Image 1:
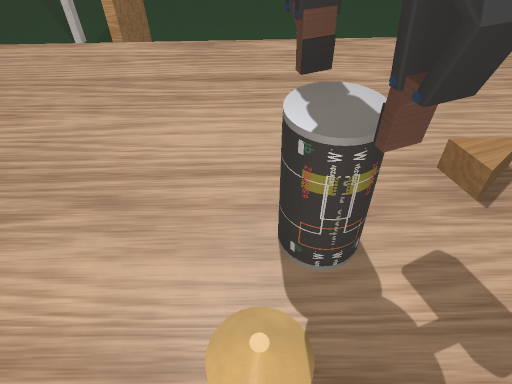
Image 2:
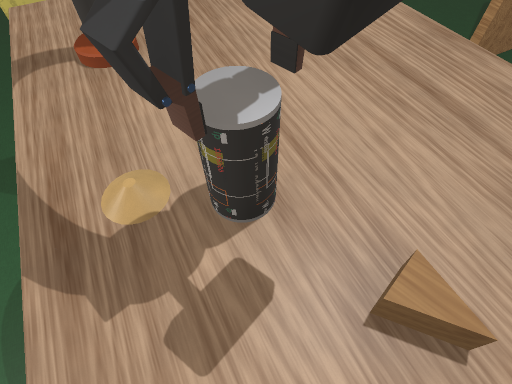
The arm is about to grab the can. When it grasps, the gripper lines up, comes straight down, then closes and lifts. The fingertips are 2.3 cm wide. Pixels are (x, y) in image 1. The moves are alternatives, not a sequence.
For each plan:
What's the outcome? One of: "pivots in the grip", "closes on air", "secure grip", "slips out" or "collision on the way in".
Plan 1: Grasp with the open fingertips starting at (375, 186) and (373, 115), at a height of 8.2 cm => collision on the way in
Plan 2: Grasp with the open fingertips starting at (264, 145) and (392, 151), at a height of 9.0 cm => secure grip
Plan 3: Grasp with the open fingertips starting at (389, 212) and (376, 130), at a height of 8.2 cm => slips out
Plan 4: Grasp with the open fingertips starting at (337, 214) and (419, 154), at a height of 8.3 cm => slips out
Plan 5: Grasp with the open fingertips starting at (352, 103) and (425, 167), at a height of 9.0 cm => slips out
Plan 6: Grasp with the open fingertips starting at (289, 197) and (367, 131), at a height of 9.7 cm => collision on the way in
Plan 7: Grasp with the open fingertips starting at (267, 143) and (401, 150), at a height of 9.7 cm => secure grip
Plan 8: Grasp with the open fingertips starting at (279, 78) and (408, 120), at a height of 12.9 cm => closes on air
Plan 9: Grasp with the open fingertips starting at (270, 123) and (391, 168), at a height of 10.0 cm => secure grip
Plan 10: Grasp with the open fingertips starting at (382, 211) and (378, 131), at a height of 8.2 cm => slips out
